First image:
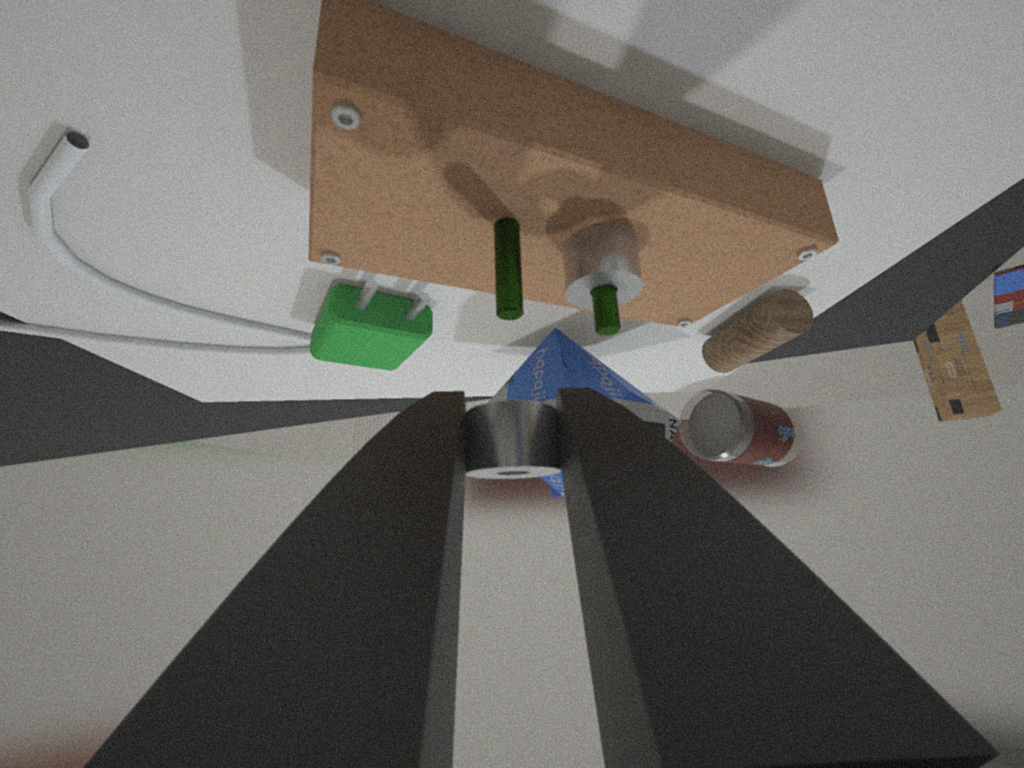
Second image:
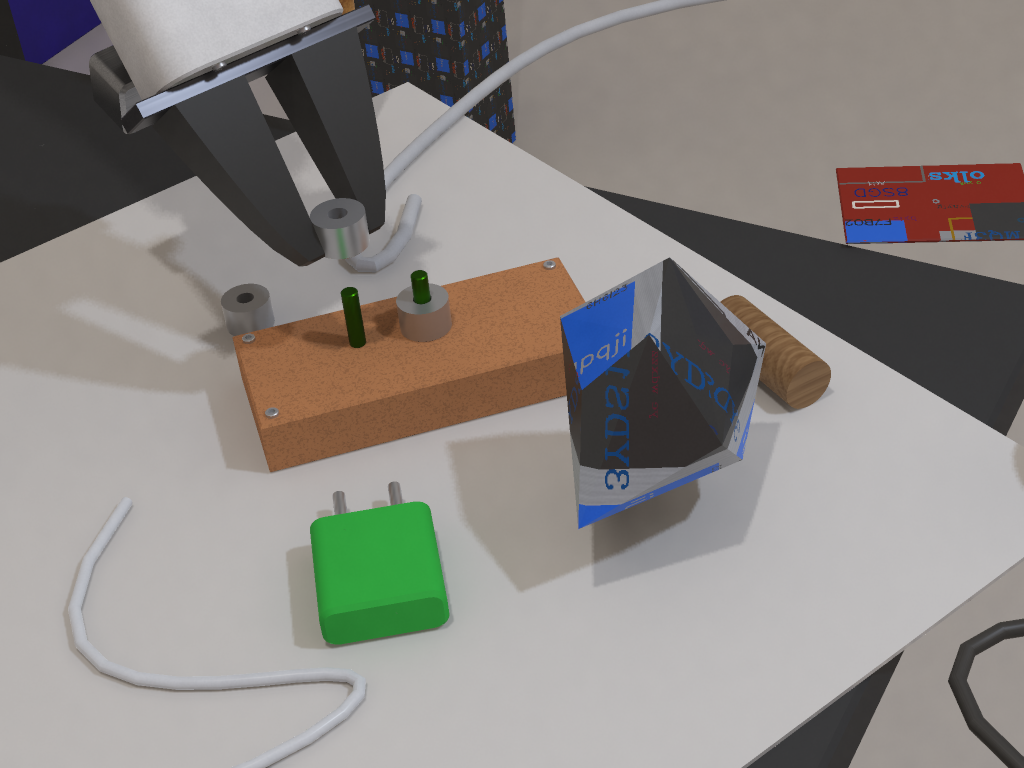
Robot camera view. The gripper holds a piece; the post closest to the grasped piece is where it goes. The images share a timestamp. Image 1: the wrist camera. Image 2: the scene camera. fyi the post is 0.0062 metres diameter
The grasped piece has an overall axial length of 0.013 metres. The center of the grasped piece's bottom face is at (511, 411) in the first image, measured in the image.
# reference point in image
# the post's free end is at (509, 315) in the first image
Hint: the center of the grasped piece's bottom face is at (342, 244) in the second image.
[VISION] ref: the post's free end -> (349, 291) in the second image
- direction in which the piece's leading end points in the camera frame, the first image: [-0.03, -0.95, 0.30]
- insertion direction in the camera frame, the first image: [-0.03, -0.95, 0.30]
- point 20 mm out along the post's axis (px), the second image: (341, 244)
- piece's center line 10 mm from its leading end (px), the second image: (338, 220)
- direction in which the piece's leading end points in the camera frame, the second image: [0.08, 0.78, 0.63]
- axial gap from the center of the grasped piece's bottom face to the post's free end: 21.5 mm
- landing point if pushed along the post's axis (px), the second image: (351, 293)
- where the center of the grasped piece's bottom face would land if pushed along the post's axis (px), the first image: (508, 319)

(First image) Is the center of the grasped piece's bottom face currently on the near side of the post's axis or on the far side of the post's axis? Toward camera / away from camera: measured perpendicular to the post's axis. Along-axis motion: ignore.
far side

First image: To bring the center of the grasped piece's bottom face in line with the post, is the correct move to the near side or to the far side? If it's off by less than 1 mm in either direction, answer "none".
near side

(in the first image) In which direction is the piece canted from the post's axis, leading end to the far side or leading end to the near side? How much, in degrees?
0°

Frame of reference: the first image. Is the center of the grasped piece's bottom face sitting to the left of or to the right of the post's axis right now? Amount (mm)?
0.5 mm left

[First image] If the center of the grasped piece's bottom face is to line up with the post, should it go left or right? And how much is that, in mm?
0.5 mm right

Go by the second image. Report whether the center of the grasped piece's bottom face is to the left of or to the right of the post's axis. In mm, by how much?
0.6 mm right

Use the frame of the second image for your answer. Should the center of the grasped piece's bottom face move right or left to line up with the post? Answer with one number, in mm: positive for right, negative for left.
-0.6
